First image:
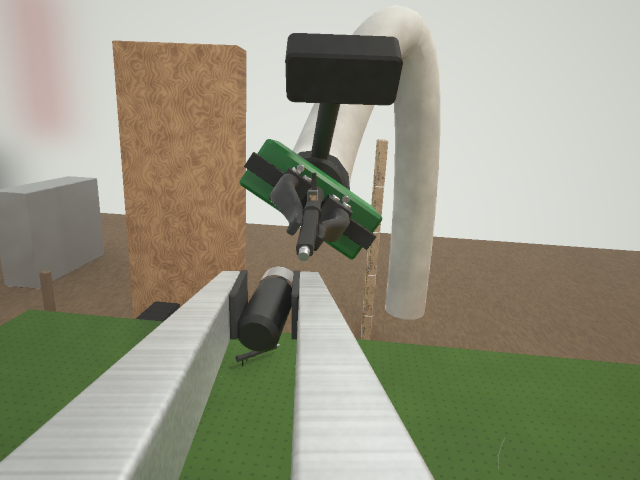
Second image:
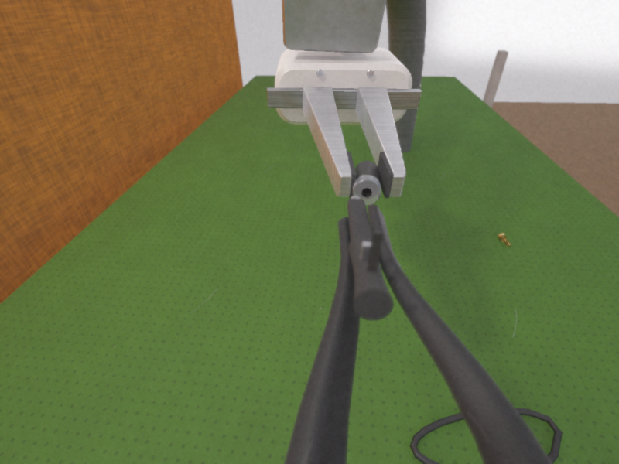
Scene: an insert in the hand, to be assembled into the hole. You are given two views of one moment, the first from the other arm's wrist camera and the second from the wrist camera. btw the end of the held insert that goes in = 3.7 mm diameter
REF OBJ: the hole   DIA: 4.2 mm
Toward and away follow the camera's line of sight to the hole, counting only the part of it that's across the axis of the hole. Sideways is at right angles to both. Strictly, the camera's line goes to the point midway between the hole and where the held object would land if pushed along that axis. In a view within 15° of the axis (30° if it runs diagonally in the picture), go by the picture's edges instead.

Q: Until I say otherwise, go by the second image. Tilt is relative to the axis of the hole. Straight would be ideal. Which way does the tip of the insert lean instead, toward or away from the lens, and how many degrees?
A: Away from the lens, 2°

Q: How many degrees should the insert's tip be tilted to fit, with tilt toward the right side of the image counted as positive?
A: 5°

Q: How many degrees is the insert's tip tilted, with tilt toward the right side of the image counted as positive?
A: -5°

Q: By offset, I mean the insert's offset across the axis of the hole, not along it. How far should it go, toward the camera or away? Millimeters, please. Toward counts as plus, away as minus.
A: -3 mm

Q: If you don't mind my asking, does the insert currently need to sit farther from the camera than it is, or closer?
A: farther

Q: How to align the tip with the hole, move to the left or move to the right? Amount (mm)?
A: right, 4 mm

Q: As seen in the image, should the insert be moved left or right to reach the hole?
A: Right
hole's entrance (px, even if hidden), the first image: [280, 282]
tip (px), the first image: [303, 256]
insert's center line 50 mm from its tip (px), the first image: [313, 202]
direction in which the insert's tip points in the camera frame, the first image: [-0.06, 0.44, -0.90]
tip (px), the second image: [355, 200]
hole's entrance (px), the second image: [366, 192]
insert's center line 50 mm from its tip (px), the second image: [368, 276]
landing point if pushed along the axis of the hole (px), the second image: [355, 186]
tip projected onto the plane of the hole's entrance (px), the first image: [295, 276]

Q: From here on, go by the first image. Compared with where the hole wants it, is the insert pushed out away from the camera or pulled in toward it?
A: Pulled in

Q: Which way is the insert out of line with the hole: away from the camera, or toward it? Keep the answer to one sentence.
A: It is out of line toward the camera.
